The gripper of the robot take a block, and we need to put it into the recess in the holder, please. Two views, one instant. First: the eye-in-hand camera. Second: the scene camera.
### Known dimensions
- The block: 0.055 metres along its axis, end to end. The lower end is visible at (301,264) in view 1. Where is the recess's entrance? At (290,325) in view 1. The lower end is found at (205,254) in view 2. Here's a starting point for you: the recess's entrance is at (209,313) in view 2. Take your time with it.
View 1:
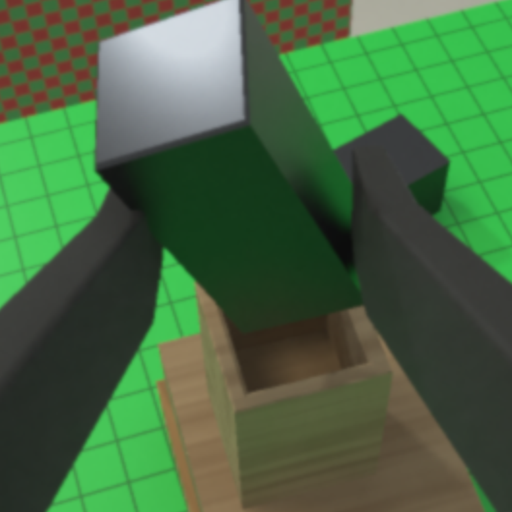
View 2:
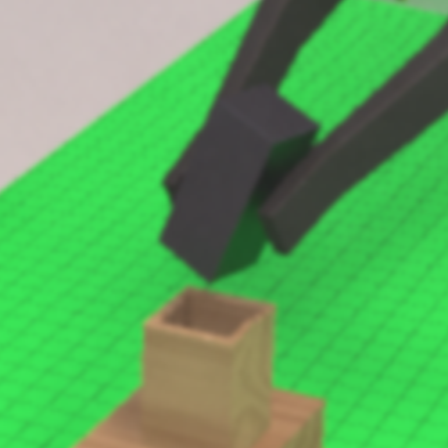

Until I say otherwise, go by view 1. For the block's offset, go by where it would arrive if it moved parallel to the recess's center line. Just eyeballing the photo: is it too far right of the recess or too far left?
It's too far right.

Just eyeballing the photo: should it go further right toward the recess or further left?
It should go further left.

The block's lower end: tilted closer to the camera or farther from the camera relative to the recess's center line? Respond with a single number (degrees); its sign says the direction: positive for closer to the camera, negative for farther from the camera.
-6

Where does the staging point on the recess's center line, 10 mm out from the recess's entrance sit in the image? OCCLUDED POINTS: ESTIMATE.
(290,296)

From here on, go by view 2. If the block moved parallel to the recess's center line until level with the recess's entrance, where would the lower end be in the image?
(204,311)

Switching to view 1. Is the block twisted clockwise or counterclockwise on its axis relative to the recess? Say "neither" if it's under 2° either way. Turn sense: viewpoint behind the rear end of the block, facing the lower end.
clockwise

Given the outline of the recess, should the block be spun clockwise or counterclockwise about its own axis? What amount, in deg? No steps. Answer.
14° counterclockwise

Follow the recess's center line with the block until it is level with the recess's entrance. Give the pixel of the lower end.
(300,324)

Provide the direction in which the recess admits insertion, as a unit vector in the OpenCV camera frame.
[0.03, 0.53, 0.85]

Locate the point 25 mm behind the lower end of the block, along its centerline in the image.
(249,191)

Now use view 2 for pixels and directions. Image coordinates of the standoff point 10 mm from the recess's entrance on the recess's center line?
(210,285)

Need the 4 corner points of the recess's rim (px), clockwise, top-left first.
(158,320), (192,291), (260,306), (227,336)

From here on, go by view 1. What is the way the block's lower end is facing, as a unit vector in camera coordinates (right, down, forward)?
[0.38, 0.42, 0.82]

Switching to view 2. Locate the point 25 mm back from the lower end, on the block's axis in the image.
(234,191)

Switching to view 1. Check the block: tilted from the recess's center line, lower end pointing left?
no
